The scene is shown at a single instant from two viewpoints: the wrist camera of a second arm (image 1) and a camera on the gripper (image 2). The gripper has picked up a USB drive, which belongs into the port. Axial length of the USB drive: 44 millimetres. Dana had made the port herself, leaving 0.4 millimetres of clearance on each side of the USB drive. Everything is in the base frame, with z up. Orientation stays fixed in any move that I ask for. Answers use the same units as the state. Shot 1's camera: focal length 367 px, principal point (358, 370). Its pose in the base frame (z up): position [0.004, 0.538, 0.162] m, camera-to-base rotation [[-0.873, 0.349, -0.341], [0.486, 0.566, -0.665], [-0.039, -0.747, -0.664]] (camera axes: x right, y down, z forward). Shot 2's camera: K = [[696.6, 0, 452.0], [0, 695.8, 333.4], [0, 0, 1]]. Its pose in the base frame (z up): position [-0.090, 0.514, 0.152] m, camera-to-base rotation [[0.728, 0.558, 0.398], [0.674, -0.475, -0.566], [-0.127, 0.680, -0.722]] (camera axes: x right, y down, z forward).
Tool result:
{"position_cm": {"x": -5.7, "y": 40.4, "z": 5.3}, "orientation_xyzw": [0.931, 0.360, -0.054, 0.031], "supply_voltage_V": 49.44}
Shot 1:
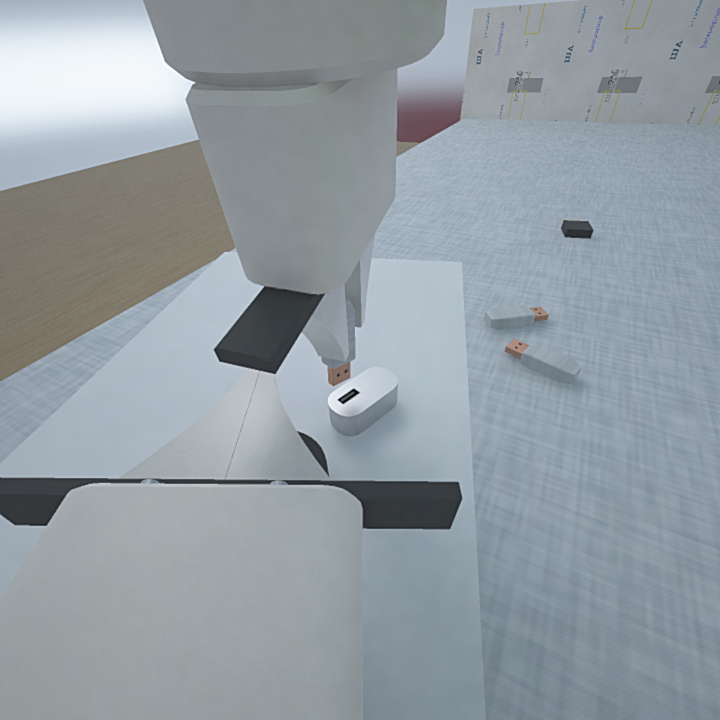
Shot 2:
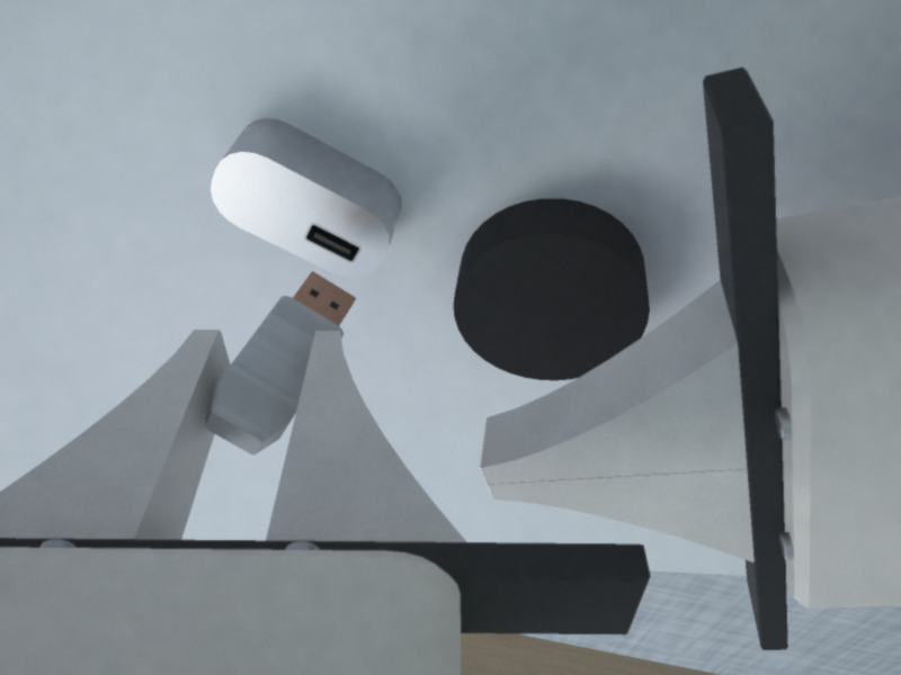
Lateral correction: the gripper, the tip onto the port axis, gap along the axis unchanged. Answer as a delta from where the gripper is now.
{"x": -0.4, "y": 0.0, "z": 0.0}
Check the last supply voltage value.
49.44 V
